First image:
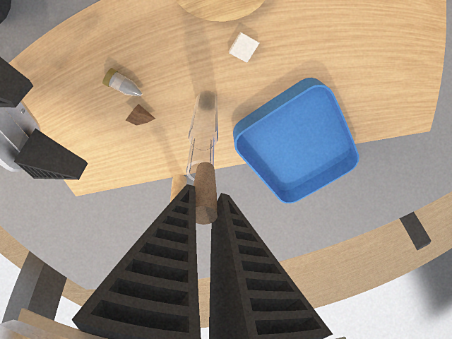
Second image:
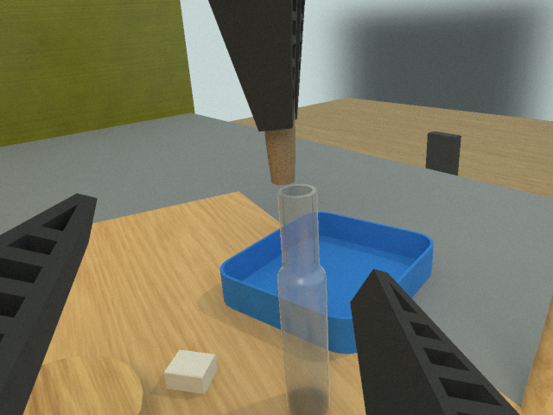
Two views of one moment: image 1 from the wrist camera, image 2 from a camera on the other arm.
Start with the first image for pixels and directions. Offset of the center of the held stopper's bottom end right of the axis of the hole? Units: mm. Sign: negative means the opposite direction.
+4
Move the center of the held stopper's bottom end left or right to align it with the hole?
left
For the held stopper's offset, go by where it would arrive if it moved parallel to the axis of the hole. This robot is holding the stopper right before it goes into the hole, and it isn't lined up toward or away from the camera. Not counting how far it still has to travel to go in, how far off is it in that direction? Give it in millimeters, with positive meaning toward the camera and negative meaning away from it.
+6 mm
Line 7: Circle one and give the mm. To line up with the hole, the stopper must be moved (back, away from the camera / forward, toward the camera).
Back, away from the camera, 6 mm
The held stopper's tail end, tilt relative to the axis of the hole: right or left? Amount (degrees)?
0 deg
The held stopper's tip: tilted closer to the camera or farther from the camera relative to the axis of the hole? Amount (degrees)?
0 deg
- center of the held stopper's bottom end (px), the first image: [205, 169]
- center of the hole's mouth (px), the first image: [199, 171]
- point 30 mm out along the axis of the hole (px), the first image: [197, 204]
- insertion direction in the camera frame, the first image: [-0.02, -0.64, 0.77]
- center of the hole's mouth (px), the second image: [297, 190]
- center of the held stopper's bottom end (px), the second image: [283, 181]
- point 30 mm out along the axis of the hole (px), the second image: [293, 128]
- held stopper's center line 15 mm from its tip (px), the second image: [281, 150]
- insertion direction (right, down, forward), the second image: [0.07, 0.92, 0.37]
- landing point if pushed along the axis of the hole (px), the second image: [283, 189]
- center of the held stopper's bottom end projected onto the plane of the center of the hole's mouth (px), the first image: [205, 165]
